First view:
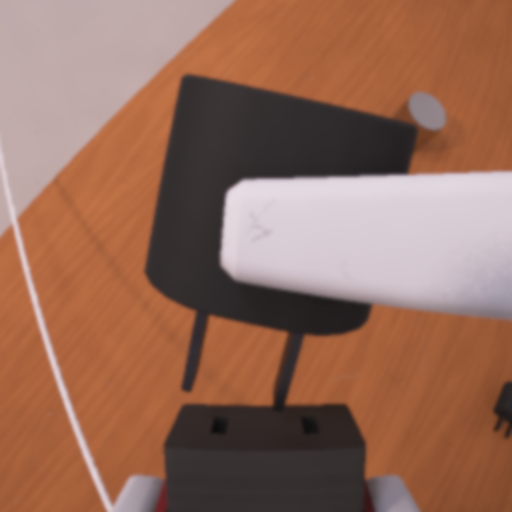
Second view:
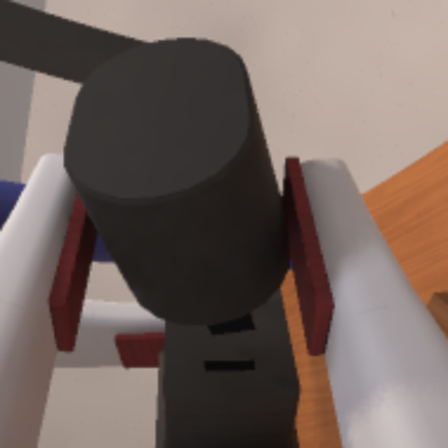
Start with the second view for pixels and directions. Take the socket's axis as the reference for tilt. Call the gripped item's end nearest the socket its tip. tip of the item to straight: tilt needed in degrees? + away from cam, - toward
-14°

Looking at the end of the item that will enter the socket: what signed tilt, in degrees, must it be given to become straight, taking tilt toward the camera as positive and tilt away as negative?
14°

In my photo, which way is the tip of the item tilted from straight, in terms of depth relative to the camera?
Away from the camera

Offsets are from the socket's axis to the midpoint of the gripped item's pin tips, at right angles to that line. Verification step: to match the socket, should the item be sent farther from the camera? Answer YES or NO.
NO

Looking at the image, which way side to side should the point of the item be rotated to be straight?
Left

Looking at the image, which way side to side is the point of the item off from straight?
Right

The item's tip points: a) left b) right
b
